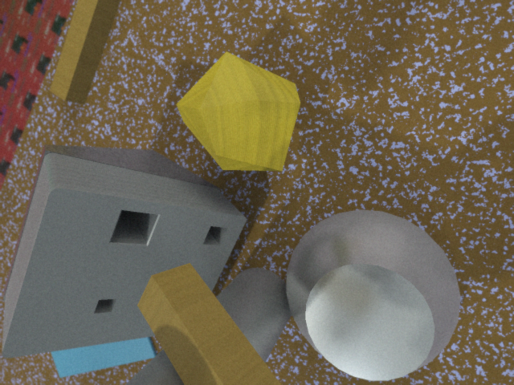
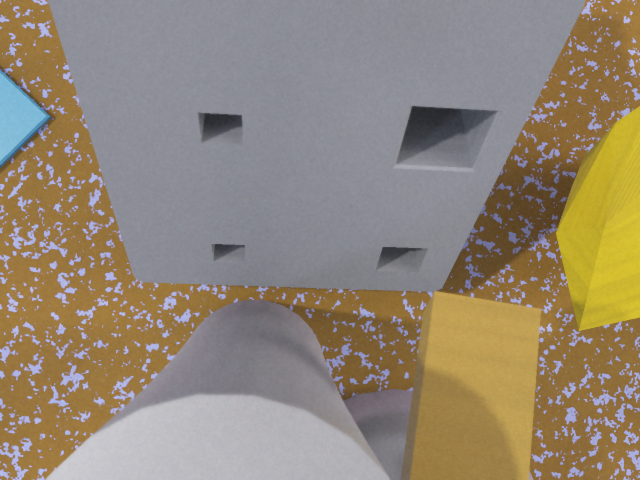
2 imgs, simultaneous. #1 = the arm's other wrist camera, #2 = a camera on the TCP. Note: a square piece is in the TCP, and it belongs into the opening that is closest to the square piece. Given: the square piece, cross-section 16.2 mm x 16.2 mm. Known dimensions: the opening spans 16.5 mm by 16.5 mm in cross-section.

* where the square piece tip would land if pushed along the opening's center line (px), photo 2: (447, 142)
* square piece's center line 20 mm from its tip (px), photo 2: (463, 435)
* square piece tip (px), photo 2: (477, 311)
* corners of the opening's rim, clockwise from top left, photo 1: (122, 210), (158, 215), (146, 245), (110, 243)
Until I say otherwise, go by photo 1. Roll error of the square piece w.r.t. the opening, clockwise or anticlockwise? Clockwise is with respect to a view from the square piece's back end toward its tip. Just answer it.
anticlockwise
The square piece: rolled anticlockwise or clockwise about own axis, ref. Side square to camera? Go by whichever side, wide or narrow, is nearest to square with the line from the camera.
clockwise
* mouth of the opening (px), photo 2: (444, 141)
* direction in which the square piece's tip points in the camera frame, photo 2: [0.18, -0.93, 0.32]
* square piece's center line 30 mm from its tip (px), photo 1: (212, 354)
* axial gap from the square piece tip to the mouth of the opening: 38.1 mm
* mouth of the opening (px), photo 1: (135, 228)
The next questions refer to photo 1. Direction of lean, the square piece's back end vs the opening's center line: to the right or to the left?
right
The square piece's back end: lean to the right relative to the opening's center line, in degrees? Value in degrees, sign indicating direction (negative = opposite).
6
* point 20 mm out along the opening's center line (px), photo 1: (148, 255)
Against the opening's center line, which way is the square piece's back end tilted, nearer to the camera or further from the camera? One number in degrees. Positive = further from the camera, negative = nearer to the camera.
18
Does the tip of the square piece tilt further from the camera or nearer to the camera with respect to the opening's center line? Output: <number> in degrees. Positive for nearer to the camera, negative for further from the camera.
18
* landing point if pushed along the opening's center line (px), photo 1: (136, 227)
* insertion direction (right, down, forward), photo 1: [-0.54, -0.45, 0.71]
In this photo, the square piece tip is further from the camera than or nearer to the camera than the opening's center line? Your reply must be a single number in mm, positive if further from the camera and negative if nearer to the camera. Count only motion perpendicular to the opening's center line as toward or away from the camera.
-0.3
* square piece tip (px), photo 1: (164, 283)
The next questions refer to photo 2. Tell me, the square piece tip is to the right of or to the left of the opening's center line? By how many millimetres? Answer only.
right, 0.6 mm
